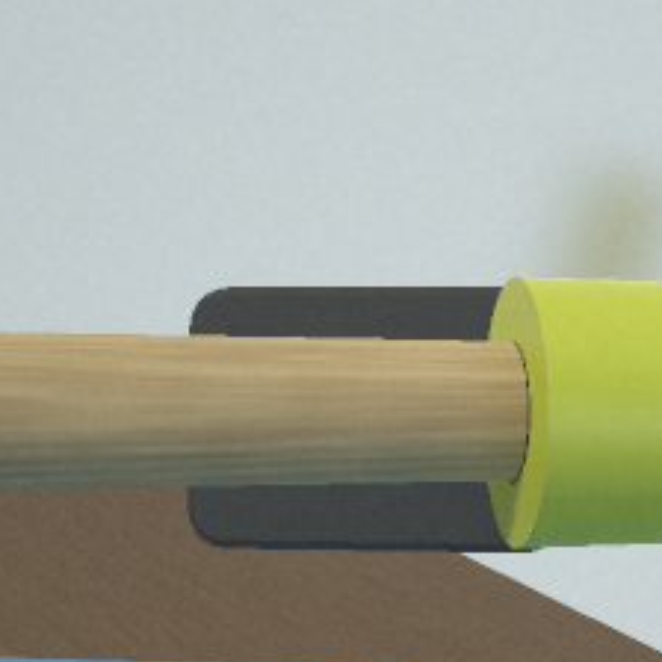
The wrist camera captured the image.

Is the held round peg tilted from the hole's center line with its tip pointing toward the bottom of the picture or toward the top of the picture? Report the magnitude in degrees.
0°

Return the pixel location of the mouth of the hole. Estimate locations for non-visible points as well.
(512, 412)

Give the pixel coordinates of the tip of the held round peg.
(509, 411)

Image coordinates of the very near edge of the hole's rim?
(530, 412)

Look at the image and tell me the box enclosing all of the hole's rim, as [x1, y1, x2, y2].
[496, 341, 530, 483]

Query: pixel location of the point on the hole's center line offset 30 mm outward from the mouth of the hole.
(86, 413)

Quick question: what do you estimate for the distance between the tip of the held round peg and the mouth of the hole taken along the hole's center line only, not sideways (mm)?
0.2

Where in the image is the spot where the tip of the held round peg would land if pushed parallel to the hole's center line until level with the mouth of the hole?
(512, 411)
